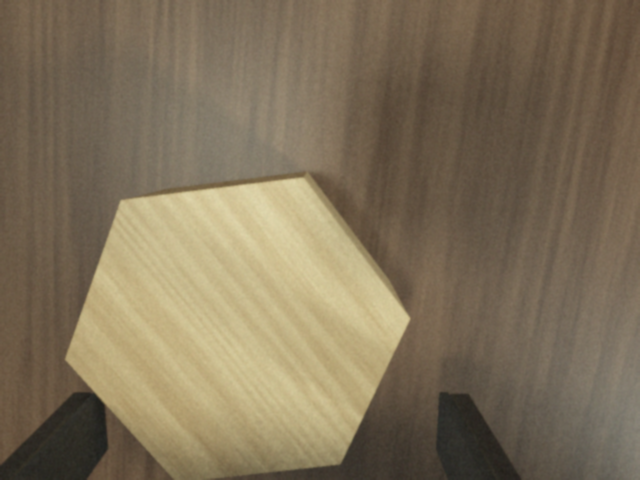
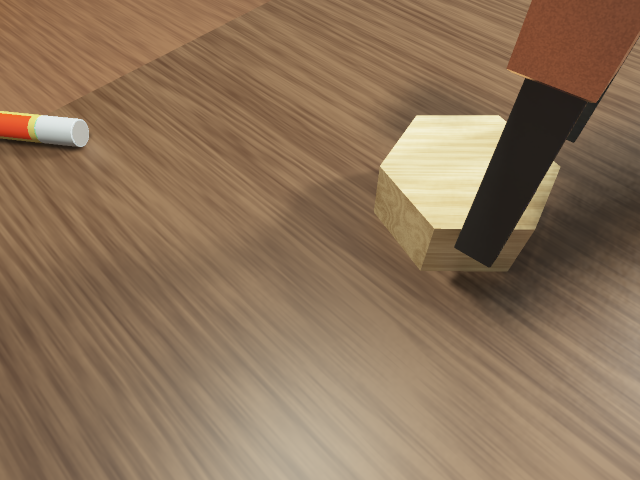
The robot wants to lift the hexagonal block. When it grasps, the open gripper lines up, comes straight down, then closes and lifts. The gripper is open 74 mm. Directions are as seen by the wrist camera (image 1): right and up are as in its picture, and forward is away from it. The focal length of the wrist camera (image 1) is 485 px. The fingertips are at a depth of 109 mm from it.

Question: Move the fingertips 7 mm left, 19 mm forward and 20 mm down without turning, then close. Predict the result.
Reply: The fingers miss it, and close on air.

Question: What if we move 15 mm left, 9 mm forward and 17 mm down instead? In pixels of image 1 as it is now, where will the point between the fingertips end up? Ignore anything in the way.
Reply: (214, 477)
